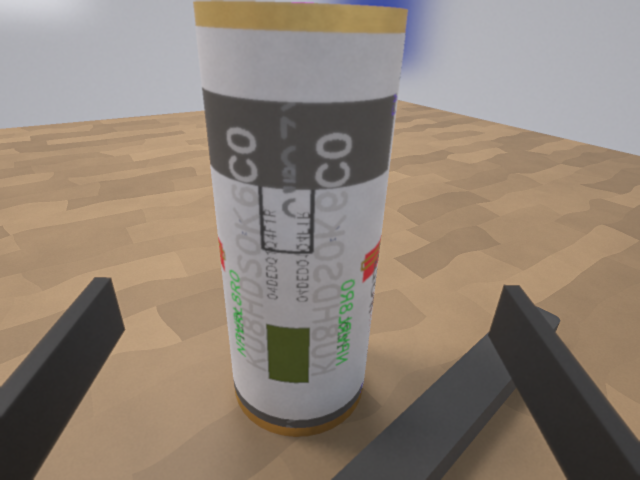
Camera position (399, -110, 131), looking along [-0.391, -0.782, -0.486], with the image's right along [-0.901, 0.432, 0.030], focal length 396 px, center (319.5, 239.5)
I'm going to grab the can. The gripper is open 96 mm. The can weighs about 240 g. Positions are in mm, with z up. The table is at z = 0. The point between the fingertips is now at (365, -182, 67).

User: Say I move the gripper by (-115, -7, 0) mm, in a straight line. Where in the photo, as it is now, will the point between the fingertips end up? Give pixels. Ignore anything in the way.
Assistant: (575, 220)

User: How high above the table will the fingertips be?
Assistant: 67 mm

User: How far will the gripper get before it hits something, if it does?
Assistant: About 33 mm

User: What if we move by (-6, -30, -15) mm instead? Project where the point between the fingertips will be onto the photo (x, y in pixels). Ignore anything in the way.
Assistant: (289, 285)

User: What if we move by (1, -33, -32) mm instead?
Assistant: (267, 323)

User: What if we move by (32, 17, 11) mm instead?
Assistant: (183, 360)

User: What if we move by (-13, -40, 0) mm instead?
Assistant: (295, 230)
